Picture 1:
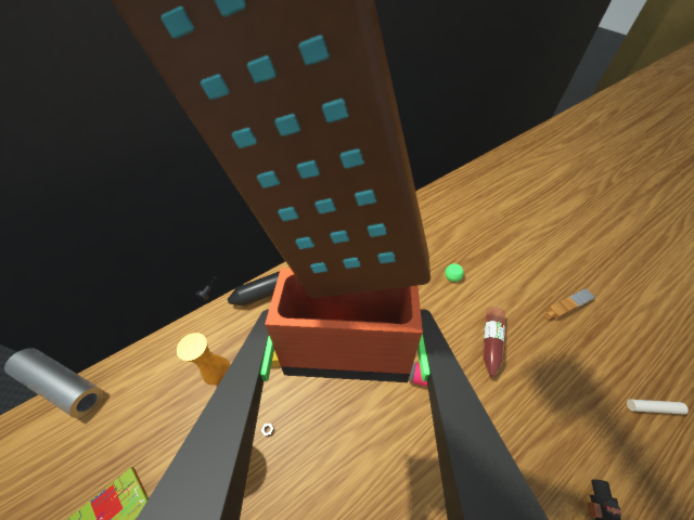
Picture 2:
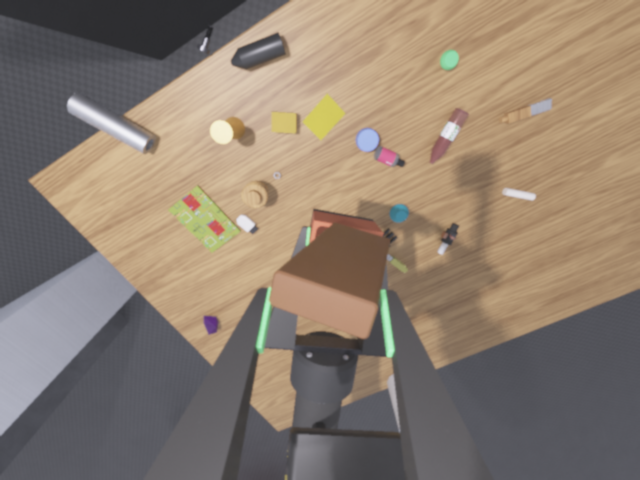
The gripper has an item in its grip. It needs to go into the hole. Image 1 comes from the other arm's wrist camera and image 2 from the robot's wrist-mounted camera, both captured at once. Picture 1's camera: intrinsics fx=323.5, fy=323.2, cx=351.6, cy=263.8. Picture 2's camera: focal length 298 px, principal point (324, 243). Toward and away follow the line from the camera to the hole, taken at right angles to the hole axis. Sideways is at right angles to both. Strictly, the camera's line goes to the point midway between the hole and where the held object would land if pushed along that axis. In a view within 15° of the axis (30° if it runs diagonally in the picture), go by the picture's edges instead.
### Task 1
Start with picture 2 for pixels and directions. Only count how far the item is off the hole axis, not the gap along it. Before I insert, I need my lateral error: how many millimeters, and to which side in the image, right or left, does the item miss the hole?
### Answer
10.3 mm, right

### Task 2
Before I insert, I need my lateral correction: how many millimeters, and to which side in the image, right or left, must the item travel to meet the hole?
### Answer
10.3 mm, left

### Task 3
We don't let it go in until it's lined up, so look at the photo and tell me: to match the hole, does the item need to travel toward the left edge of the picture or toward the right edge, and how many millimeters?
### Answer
Toward the left edge, 10.3 mm

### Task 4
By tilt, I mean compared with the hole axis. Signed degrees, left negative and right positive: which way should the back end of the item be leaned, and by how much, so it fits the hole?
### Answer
+14°

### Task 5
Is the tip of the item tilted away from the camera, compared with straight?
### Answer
Yes

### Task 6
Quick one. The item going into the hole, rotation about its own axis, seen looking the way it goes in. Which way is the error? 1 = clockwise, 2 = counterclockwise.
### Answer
1

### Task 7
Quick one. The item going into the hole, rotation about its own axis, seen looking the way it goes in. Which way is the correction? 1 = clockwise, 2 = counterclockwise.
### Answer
2

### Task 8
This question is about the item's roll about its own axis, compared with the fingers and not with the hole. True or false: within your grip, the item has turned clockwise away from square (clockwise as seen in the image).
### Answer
True

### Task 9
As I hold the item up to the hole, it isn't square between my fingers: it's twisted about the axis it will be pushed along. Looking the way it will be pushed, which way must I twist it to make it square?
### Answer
Counterclockwise
